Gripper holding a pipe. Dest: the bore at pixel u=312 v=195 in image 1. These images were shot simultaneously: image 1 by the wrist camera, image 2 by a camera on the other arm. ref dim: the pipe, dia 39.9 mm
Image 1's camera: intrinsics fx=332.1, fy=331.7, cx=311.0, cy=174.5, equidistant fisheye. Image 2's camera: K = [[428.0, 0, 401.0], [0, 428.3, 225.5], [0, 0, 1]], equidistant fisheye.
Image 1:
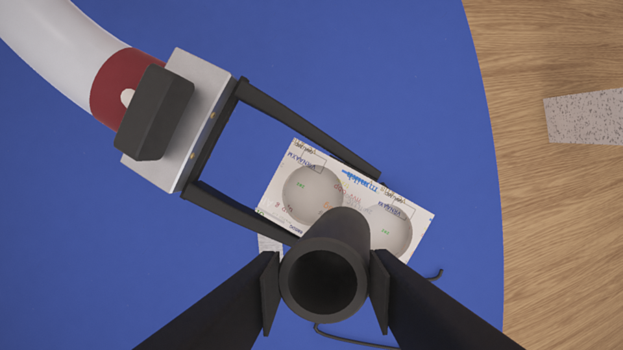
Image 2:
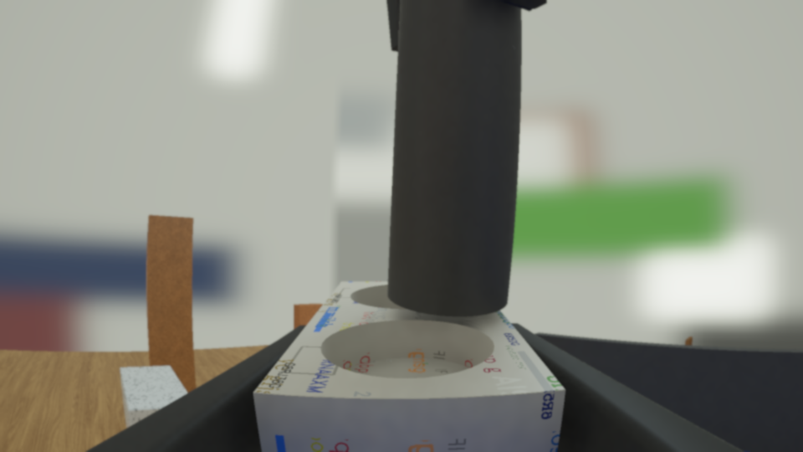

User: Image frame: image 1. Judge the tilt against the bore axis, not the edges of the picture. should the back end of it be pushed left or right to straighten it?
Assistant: right

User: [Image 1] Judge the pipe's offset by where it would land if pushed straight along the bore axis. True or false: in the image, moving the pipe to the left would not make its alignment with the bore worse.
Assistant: True

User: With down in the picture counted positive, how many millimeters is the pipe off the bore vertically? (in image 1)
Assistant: 27 mm

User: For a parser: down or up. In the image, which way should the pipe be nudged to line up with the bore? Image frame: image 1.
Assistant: up

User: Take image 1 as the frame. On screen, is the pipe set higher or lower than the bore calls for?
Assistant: lower
